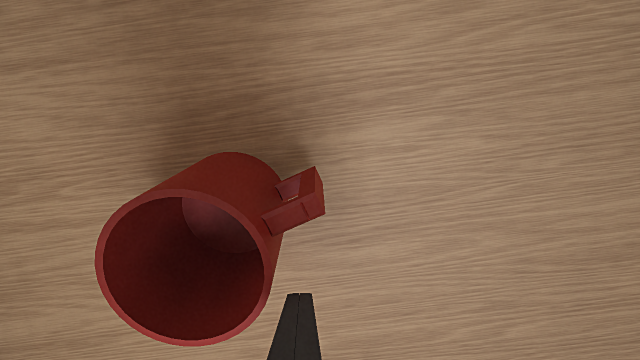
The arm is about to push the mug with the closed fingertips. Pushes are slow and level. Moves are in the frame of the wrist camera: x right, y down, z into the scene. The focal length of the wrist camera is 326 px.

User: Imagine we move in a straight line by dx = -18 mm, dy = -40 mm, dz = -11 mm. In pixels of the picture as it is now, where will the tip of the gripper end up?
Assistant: [259, 219]

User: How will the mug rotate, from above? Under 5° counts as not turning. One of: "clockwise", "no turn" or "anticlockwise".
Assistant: anticlockwise

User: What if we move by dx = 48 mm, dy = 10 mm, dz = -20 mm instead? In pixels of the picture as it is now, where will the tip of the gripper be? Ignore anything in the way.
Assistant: [407, 335]
